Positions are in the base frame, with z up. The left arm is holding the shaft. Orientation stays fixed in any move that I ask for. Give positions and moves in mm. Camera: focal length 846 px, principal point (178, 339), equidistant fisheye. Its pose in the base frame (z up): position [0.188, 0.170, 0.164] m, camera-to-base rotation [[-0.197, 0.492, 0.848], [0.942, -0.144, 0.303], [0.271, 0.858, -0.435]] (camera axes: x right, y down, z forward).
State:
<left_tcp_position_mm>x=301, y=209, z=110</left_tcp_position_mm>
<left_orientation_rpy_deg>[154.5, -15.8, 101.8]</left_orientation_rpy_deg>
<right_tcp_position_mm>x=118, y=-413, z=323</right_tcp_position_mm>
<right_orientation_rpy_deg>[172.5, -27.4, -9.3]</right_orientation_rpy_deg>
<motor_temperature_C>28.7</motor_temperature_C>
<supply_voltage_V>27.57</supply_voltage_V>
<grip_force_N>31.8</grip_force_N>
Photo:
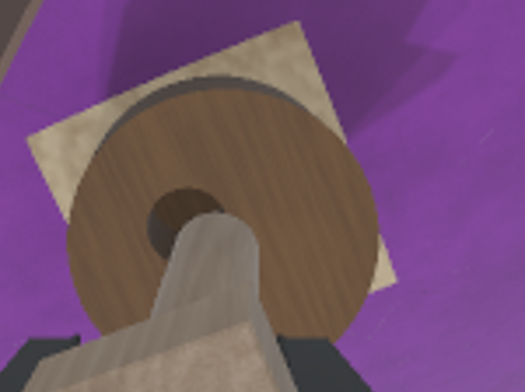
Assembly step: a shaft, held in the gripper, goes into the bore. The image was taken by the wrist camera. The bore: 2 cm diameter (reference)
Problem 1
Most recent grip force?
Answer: 31.8 N
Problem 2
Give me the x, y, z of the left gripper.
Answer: x=301, y=209, z=110
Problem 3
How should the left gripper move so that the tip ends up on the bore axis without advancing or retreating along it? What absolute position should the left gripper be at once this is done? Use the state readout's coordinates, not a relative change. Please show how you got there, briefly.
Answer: Now at x=301, y=209, z=110
Move by x=1, y=-6, z=-2
x: 301 + 1 = 302
y: 209 - 6 = 203
z: 110 - 2 = 108
Final answer: x=302, y=203, z=108
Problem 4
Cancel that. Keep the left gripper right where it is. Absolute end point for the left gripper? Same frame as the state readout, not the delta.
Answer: x=301, y=209, z=110
